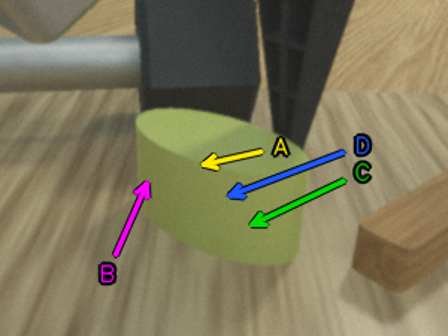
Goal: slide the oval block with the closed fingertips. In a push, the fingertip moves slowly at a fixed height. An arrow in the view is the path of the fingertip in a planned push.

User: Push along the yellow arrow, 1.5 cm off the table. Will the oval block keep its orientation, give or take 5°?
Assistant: No
